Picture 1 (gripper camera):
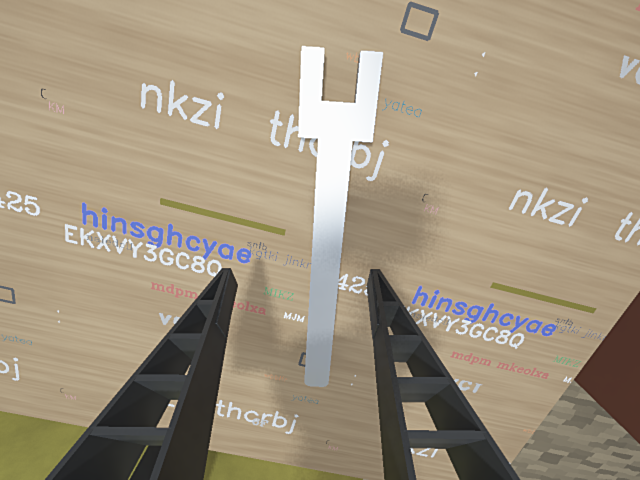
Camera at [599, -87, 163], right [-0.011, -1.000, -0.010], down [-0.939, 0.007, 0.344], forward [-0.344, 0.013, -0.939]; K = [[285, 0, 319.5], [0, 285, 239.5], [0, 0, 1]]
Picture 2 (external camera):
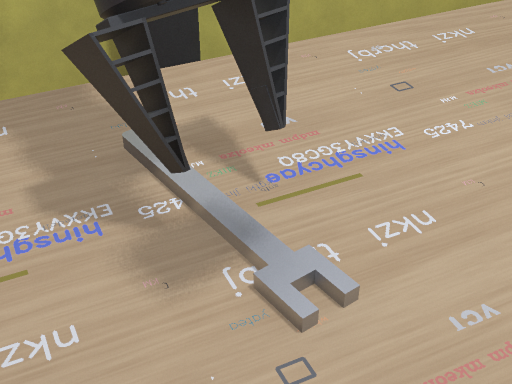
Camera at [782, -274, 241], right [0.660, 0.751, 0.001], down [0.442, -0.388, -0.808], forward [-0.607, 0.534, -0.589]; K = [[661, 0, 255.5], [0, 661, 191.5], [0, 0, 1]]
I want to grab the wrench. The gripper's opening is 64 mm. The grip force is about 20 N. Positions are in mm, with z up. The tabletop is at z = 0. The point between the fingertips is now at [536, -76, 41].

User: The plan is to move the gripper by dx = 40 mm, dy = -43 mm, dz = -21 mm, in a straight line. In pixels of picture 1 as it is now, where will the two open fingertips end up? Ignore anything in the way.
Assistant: [323, 185] and [452, 186]

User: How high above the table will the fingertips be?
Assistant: 20 mm

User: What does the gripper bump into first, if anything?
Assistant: Nothing
